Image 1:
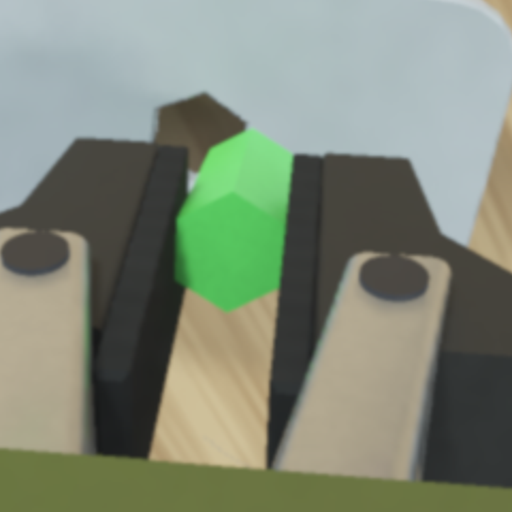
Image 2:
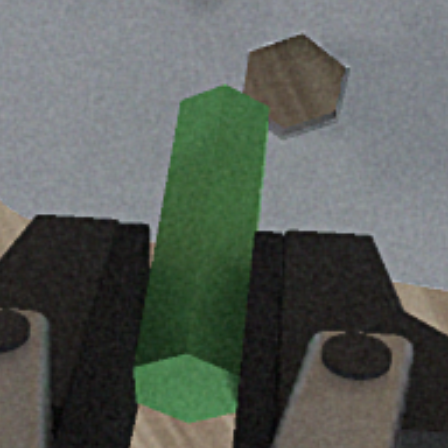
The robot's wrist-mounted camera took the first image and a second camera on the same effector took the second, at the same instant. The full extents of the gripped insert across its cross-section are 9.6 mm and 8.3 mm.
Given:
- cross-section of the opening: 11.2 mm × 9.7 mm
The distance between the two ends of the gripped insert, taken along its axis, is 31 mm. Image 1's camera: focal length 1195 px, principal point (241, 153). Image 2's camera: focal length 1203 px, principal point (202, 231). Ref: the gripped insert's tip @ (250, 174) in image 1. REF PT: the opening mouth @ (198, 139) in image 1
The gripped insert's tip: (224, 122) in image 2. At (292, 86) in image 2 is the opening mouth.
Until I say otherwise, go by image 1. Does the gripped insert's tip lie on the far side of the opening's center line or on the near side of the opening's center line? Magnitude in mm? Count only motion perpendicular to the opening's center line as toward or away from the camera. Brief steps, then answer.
Image 1: tip at (250, 174), opening at (198, 139)
Image 2: tip at (224, 122), opening at (292, 86)
Let g be the gap along the axis, d the offset away from image 1's camera, and s the offset to the right in image 1
s ≈ 6.0 mm
In image 1 it looks 2.1 mm out along the axis: 0.49 g + 0.87 d - 0.04 s = 2.1
In image 2 it looks 3.7 mm out along the axis: 0.38 g - 0.91 d - 0.15 s = 3.7
Solving: g = 7.9 mm, d = -1.8 mm
=> 1.8 mm to the near side
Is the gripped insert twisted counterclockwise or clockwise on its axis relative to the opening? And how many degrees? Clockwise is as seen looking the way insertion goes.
7 deg counterclockwise
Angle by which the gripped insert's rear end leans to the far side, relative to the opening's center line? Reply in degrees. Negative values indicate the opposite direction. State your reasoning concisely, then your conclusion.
If it were straight, the gripped insert would be seen about 31° from end-on
It's seen about 12° from end-on
Its rear end leans 31 - 12 = 19° to the near side, so its tip points to the far side
=> -19
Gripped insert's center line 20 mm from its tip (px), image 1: (238, 220)
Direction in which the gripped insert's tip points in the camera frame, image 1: [0.06, -0.18, 0.98]
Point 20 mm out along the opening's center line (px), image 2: (287, 176)
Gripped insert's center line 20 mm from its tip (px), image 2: (202, 285)
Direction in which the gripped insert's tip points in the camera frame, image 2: [0.11, -0.74, 0.66]
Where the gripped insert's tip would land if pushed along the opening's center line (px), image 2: (230, 90)
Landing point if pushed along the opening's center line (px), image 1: (256, 137)
